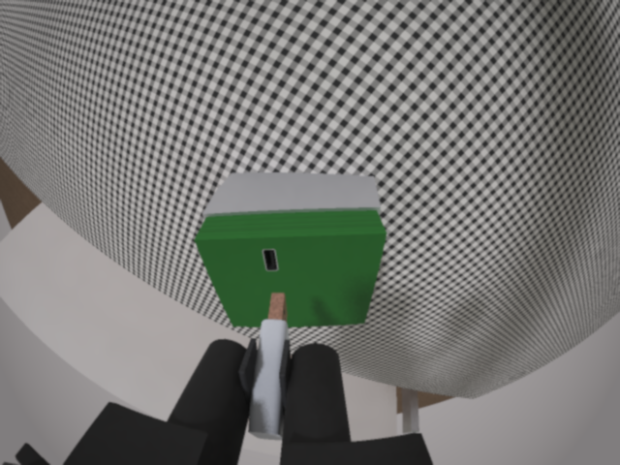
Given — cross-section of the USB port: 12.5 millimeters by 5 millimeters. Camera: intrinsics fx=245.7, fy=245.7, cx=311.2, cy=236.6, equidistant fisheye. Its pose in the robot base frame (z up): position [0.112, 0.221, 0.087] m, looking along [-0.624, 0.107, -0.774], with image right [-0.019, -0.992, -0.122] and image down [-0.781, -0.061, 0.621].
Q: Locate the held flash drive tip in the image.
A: (279, 303)

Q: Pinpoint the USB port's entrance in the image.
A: (270, 260)

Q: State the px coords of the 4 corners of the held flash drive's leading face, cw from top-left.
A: (271, 292), (284, 292), (287, 313), (275, 313)

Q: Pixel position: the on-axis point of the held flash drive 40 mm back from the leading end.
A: (269, 416)

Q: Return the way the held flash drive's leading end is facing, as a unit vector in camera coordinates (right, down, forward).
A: [0.00, -0.60, 0.80]

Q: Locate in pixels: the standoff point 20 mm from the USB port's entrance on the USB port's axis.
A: (266, 295)

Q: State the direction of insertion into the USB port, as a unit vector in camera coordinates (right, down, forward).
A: [-0.03, -0.62, 0.78]

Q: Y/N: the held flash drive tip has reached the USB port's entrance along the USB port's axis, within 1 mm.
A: no

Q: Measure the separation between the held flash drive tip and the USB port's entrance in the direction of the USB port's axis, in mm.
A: 27 mm

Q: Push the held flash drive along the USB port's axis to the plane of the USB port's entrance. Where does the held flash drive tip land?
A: (283, 251)

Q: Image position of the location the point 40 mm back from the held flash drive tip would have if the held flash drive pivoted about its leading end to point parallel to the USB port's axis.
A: (274, 417)

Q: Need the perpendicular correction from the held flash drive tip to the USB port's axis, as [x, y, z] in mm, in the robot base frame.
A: [-4.9, 6.4, 1.0]

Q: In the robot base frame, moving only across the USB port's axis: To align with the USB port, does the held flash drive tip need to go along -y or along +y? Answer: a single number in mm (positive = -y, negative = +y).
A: -6

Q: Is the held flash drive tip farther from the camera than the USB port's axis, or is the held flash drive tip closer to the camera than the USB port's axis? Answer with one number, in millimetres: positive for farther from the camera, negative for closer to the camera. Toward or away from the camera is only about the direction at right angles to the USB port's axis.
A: -6

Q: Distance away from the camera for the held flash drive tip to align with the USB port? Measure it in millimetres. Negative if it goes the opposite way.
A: 6

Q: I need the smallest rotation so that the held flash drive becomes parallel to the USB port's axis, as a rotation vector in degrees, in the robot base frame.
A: [2, -2, 0]

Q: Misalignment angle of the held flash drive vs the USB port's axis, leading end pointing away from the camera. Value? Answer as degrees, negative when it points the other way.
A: 2

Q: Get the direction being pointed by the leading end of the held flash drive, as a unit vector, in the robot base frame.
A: [-0.04, 0.12, -0.99]

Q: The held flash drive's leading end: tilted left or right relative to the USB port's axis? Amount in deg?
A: right, 2°

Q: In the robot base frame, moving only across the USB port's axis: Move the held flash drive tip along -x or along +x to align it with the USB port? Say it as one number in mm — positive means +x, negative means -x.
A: -5
